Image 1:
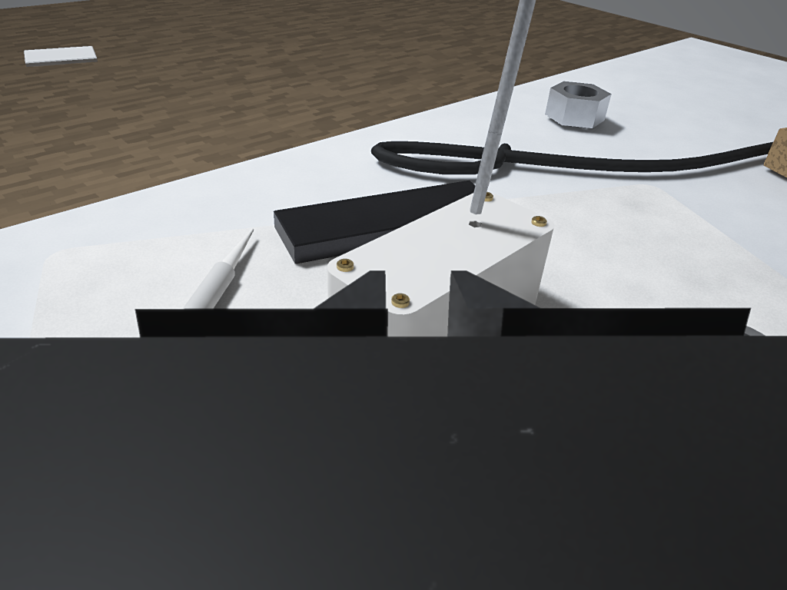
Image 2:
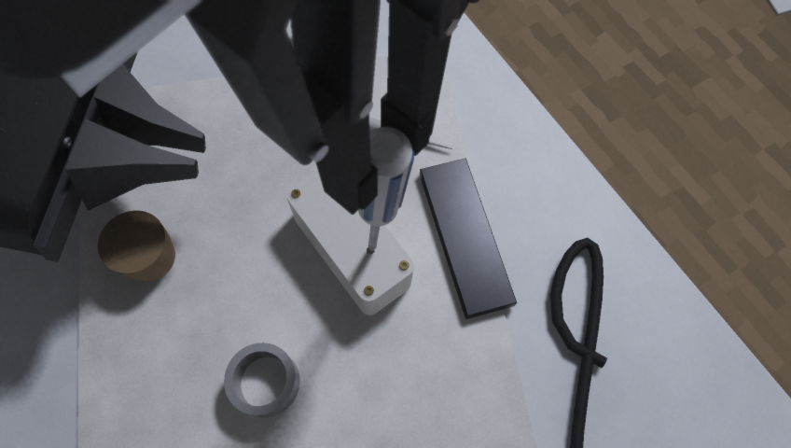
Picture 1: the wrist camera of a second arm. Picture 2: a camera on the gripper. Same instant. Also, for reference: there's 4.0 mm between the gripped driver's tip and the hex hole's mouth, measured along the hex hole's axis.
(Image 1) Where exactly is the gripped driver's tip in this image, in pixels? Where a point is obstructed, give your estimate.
(475, 212)
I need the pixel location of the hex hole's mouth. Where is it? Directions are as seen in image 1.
(475, 224)
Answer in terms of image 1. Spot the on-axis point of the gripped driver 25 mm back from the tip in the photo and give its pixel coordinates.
(493, 140)
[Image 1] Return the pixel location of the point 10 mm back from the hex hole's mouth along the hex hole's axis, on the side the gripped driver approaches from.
(479, 197)
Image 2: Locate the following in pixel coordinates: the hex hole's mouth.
(370, 250)
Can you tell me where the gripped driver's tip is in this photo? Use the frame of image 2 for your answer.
(372, 247)
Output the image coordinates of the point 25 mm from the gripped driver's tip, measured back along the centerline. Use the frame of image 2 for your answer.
(373, 235)
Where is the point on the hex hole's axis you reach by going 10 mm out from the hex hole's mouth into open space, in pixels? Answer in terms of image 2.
(370, 244)
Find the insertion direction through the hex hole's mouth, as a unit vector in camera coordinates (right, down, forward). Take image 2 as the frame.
[-0.02, 0.36, 0.93]
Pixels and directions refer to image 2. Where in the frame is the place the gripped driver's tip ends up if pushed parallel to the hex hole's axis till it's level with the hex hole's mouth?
(372, 249)
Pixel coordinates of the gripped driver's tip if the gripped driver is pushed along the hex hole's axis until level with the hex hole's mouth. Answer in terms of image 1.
(473, 222)
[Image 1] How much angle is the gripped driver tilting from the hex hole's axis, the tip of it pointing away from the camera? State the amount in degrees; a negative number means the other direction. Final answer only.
-4
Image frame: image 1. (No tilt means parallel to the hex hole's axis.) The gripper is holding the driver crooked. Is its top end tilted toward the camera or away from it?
away
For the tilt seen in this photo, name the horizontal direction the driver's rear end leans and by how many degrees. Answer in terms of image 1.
Right, 5°
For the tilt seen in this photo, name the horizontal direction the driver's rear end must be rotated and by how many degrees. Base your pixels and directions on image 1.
Left, 5°
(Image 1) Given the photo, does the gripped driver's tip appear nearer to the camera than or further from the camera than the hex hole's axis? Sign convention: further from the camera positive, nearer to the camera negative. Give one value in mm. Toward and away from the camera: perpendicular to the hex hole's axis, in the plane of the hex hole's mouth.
0.8
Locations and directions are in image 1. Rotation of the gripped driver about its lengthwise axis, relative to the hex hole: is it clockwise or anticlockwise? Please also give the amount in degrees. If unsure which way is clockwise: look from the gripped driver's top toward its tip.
Unclear from this view: somewhere between 5 degrees anticlockwise and 35 degrees anticlockwise. I'd look again from closer, or from another side.
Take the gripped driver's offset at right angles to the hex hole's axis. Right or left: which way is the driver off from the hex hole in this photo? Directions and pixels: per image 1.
It's off to the left.
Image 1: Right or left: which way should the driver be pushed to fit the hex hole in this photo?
It should be pushed to the right.
